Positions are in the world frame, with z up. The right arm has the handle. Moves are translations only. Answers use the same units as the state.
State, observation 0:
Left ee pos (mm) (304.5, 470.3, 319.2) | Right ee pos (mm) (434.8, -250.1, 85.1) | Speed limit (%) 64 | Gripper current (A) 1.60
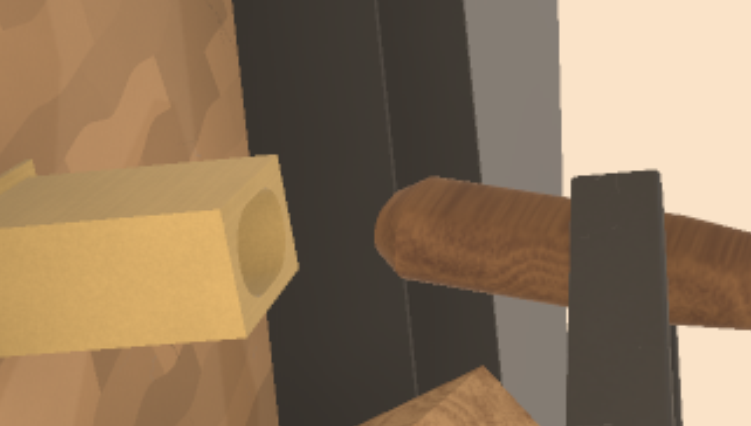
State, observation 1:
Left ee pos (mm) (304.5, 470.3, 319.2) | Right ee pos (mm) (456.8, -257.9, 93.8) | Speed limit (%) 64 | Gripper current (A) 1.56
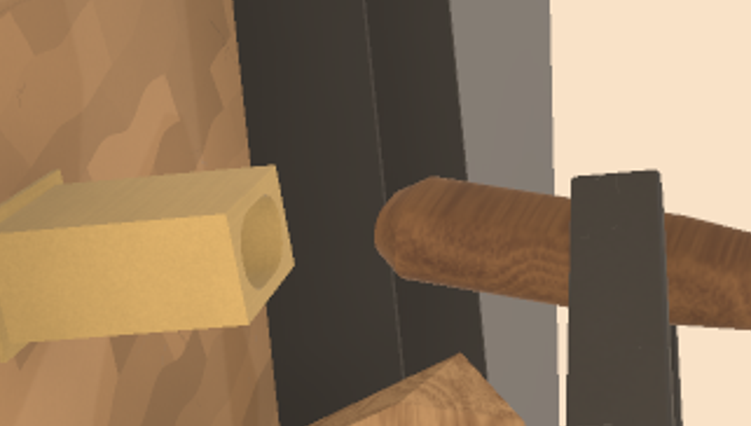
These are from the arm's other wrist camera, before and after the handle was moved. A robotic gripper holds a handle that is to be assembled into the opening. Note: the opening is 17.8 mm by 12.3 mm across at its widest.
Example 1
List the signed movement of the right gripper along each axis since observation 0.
(22.0, -7.8, 8.7)

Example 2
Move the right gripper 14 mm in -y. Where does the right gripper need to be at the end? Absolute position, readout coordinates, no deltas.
(456.8, -271.9, 93.8)
